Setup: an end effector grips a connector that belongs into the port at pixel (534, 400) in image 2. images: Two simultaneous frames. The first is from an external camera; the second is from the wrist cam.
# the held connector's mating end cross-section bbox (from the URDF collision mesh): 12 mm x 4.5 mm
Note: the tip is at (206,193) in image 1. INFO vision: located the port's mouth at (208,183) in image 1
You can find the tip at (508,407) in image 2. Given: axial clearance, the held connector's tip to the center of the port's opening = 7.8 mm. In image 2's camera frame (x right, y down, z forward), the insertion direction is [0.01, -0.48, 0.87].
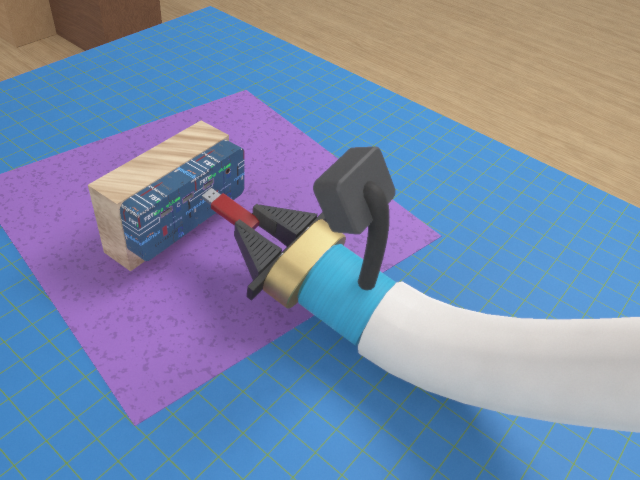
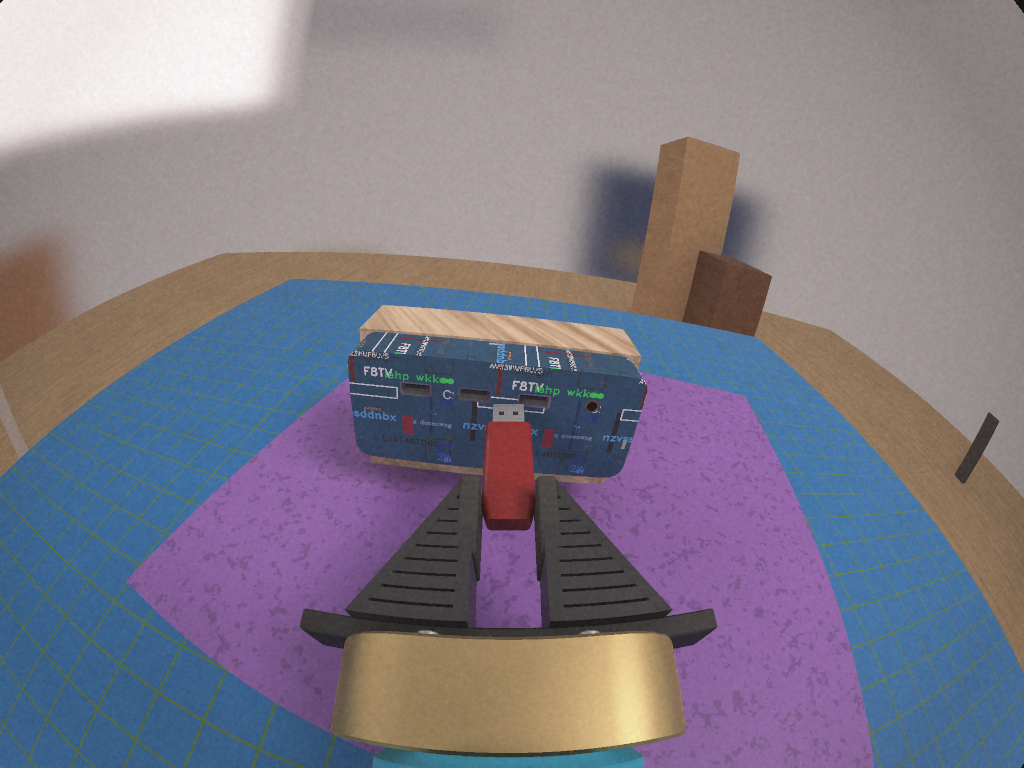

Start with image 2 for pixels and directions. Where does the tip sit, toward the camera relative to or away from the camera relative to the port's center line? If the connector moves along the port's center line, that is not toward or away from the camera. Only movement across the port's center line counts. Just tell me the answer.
Toward

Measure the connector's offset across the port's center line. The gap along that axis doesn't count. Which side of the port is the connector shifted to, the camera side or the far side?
The camera side, 1.9 mm.

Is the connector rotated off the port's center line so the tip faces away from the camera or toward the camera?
Toward

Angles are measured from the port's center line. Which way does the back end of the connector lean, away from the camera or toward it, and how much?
Away from the camera, 9.9 degrees.

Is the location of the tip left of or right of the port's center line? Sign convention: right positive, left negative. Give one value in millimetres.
-10.5

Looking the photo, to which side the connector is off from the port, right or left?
Left
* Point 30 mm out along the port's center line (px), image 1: (234,198)
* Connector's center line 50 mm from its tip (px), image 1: (251,225)
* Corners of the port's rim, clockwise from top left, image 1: (203,184), (213,178), (213,182), (203,189)
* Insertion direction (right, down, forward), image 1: [-0.80, -0.46, 0.39]
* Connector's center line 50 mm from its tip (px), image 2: (508,515)
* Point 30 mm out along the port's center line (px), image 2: (537,444)
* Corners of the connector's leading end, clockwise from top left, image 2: (493,403), (523,403), (523,412), (493,412)
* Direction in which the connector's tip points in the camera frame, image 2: [0.00, -0.63, 0.78]
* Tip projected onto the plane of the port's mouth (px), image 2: (508,397)
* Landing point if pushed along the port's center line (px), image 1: (199,189)

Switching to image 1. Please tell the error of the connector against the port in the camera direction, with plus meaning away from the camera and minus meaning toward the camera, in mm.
-7.2 mm
